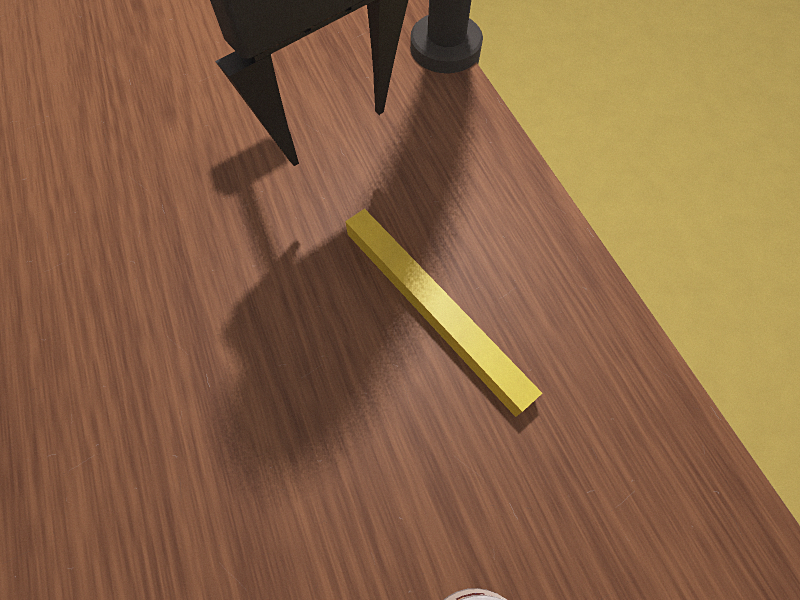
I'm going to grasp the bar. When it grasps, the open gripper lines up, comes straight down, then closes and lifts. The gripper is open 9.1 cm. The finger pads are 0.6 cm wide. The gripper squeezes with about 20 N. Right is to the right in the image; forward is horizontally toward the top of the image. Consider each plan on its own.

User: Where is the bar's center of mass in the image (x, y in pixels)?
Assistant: (434, 305)

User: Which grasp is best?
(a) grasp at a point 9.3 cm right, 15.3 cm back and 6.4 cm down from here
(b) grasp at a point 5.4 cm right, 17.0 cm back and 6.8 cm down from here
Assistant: (a)

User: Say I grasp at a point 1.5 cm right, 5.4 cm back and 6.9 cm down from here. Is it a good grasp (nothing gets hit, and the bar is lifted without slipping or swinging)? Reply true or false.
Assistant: true
